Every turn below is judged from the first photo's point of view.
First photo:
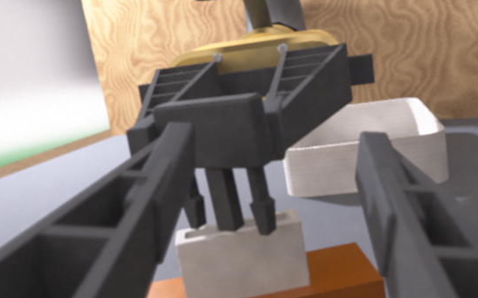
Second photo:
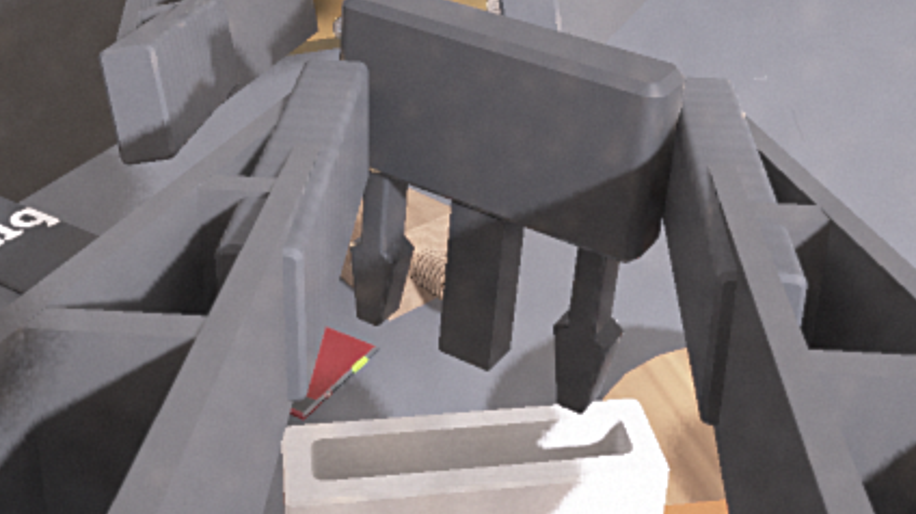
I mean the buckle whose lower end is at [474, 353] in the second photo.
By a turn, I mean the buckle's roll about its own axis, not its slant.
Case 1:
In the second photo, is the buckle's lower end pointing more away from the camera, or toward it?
Away

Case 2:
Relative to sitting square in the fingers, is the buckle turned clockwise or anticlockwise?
Clockwise
